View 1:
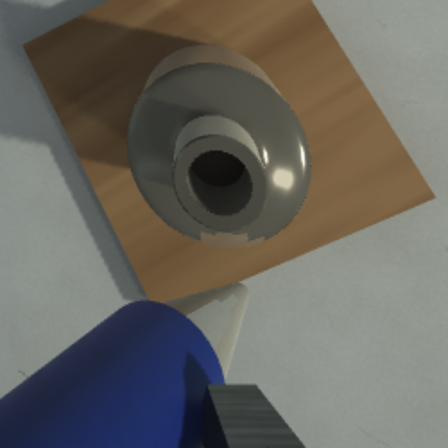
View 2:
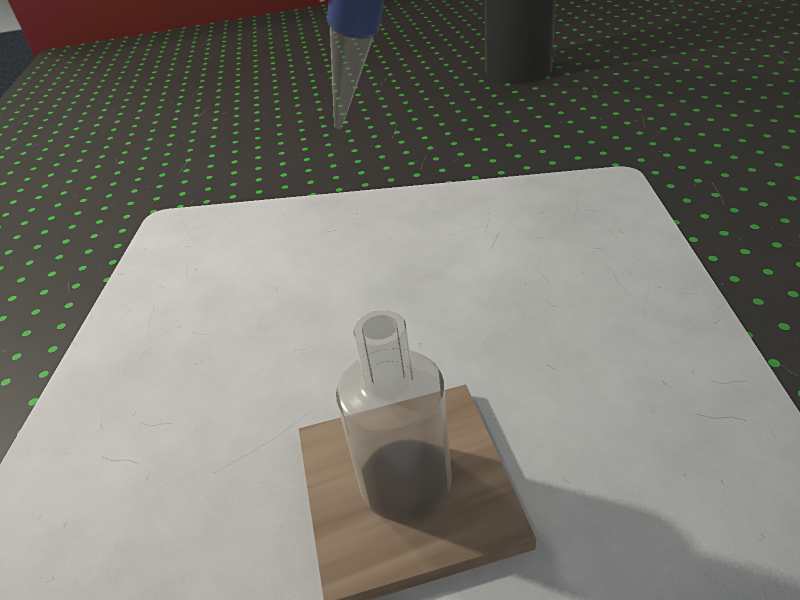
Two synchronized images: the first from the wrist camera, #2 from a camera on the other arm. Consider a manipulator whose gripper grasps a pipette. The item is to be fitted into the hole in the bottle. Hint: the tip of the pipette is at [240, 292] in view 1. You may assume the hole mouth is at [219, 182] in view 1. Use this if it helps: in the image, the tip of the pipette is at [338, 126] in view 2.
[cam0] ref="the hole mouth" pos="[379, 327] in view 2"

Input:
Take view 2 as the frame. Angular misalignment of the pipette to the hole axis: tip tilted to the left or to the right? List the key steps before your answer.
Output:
Tip at [338, 126]
20 mm back along its center line: [350, 40]
If it were straight, that would be at [321, 36]
The difference has a component of 27.5 px to the right
At about 4.81 px/mm, that's 27.5 / 4.81 = 5.7 mm
Its tail end leans asin(5.7 / 20) = 17° that way, so its tip points to the left
So: Left
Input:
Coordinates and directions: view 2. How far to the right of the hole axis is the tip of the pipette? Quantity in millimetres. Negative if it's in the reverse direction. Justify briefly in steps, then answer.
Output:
Tip at [338, 126], hole at [379, 327]
Gap along the axis ≈ 66.2 mm
Pushed straight in, it lands at [375, 334]
Its miss has a component of 5.5 px to the left
Scale that way ≈ 3.31 px/mm
Offset = 5.5 / 3.31 = 1.7 mm
So: -1.7
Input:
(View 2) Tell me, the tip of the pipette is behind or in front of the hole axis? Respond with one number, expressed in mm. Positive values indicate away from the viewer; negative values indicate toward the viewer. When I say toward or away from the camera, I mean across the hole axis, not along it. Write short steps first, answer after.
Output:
Tip at [338, 126], hole at [379, 327]
Gap along the axis ≈ 66.2 mm
Pushed straight in, it lands at [375, 334]
Its miss has a component of 6.2 px toward the viewer
Scale that way ≈ 2.24 px/mm
Offset = 6.2 / 2.24 = 2.8 mm
So: -2.8
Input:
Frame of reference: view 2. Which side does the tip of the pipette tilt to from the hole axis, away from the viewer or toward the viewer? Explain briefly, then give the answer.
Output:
If it were straight, the pipette would be seen about 67° from end-on
It's seen about 61° from end-on
Its tail end leans 67 - 61 = 6° toward the viewer, so its tip points away from the viewer
So: Away
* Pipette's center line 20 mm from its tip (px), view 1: [174, 358]
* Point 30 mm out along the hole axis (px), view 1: [225, 229]
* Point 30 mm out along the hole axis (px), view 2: [365, 246]
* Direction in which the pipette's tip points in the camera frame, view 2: [-0.20, 0.70, 0.68]
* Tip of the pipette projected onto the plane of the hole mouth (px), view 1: [221, 163]
